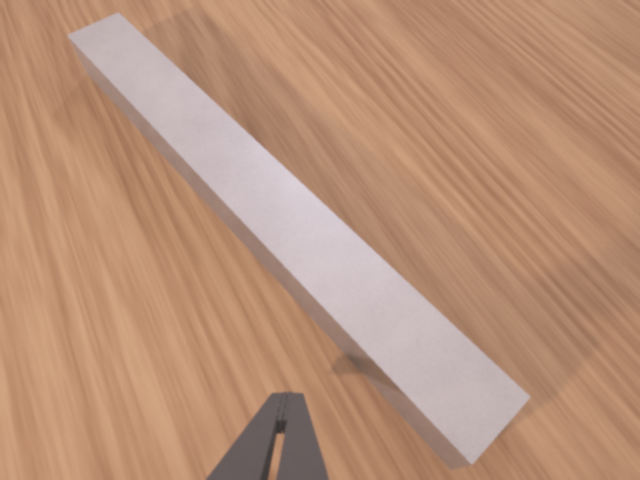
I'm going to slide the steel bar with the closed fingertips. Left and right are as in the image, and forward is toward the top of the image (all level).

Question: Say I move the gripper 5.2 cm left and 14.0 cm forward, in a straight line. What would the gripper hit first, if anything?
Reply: The steel bar

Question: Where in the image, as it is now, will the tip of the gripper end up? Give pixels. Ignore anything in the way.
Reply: (192, 106)
